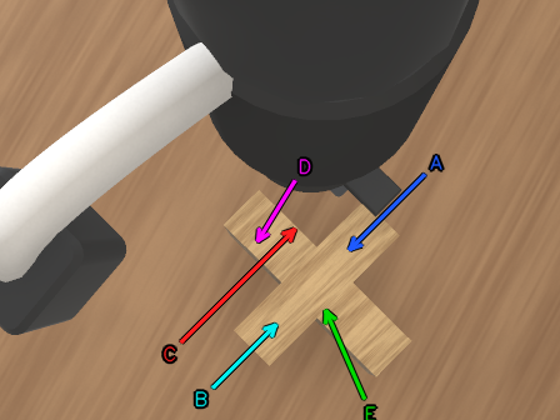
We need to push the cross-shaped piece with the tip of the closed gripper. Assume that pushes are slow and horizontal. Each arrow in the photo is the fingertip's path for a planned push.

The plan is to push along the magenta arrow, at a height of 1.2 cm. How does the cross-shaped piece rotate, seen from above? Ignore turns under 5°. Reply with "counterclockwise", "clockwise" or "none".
counterclockwise
